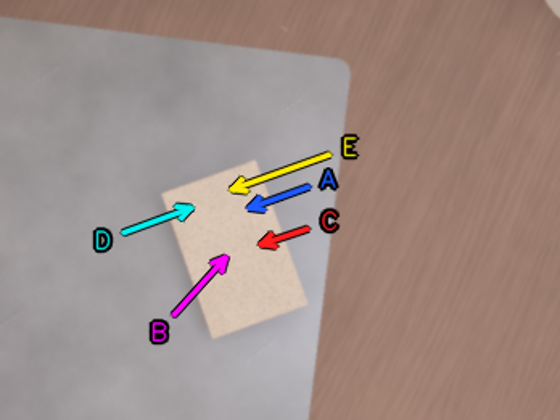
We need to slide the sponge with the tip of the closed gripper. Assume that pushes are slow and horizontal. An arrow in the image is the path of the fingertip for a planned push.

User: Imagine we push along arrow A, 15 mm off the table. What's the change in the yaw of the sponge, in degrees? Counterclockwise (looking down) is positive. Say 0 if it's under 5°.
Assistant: 13
